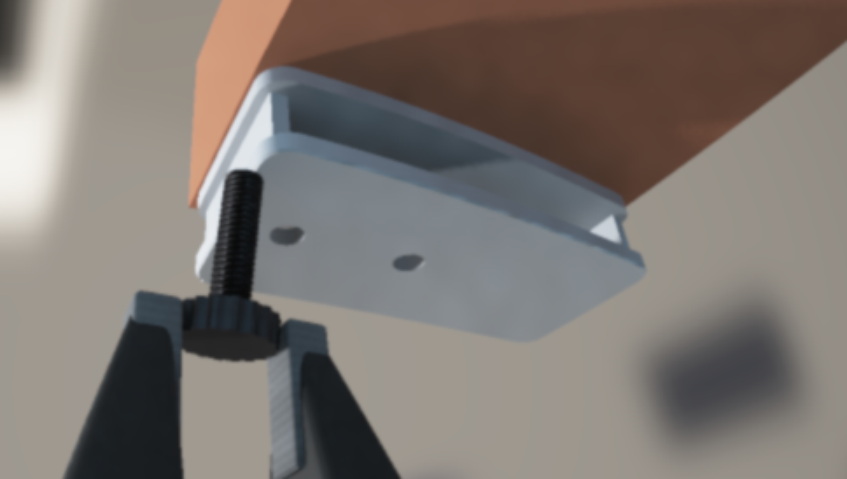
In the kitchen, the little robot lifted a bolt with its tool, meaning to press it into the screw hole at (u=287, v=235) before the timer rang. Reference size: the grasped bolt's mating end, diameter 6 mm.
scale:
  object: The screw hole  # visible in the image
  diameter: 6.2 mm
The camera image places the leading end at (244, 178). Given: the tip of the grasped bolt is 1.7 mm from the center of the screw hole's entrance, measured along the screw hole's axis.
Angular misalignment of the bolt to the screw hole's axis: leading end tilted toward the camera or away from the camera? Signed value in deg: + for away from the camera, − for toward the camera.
-6

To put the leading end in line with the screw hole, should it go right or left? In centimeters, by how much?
right, 0.66 cm

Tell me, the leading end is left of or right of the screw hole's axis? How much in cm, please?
left, 0.66 cm

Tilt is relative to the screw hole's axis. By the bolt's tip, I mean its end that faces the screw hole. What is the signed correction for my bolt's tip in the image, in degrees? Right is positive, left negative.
-6°

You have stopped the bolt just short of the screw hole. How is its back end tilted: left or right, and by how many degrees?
Left, 6°

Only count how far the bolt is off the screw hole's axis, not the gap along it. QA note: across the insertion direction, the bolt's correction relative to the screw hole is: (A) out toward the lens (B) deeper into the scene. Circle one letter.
B

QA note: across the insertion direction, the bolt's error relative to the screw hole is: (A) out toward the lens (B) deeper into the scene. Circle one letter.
A

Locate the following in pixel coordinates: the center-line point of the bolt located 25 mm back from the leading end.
(225, 336)

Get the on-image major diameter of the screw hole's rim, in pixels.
36 px

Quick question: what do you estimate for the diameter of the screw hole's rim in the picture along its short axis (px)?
20 px

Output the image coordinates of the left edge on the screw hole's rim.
(269, 235)

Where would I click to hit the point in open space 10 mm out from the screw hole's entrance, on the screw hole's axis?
(289, 285)

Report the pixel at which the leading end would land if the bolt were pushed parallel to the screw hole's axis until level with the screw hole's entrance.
(244, 169)

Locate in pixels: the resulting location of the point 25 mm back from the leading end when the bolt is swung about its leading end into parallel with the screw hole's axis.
(245, 329)
